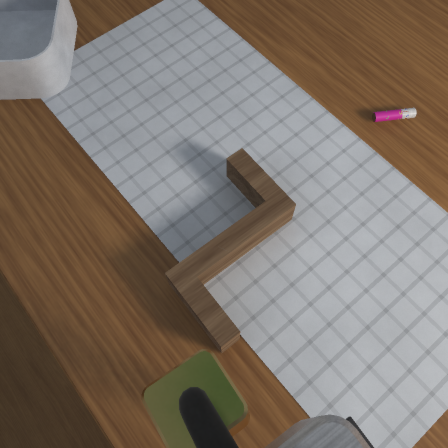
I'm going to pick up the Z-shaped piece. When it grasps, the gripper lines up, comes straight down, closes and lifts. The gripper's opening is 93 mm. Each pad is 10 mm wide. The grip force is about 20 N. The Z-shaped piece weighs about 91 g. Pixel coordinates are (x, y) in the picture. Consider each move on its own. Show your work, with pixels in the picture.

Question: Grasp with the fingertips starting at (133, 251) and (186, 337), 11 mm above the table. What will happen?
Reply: Way in: clear.
Between the pads: nothing. They close 7 mm to the side of it.
Answer: The fingers miss it, and close on air.

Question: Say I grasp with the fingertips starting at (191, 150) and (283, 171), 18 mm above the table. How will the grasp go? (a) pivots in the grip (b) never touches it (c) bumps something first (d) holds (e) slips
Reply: Way in: clear.
The fingers overlap it by 14 mm from their tips.
They meet a corner or a slope.
That's too steep for friction to hold.
Answer: e

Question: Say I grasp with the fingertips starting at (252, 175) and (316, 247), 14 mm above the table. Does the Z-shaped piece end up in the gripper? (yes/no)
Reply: Way in: a finger hits the Z-shaped piece at (257, 163).
Answer: no

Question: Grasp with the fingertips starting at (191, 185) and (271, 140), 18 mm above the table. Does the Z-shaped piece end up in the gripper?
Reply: Way in: clear.
The fingers overlap it by 14 mm from their tips.
Width at the pads: 19 mm
Once gripped, the pads press on it head-on.
Weight: about 91 g
Center of mass: (232, 244), 86 mm horizontally from the middle of where it's gripped
The pads can hold that.
Answer: Yes.

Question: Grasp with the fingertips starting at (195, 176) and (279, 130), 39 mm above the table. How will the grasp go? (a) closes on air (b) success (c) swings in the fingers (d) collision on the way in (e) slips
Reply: Way in: clear.
Between the pads: nothing. They close 7 mm short of it.
Answer: a

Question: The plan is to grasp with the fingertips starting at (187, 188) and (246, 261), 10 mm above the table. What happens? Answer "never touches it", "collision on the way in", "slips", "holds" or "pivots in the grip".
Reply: Way in: clear.
The fingers overlap it by 22 mm from their tips.
Width at the pads: 18 mm
Once gripped, the pads press on it head-on.
Weight: about 91 g
Center of mass: (232, 244), 2 mm horizontally from the middle of where it's gripped
The pads can hold that.
Answer: holds

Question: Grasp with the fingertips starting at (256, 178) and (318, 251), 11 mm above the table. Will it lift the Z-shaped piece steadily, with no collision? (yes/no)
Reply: Way in: a finger hits the Z-shaped piece at (259, 165).
Answer: no
